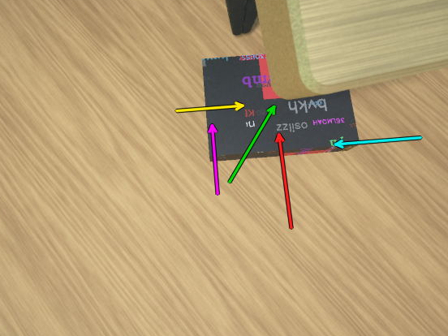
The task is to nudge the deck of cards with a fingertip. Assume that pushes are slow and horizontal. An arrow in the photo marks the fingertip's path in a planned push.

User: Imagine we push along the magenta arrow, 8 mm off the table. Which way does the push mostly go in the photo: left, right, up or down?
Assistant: up

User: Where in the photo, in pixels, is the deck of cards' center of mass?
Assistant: [275, 105]

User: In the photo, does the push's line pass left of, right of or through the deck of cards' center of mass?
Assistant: Left of it

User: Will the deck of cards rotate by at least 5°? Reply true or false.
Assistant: true
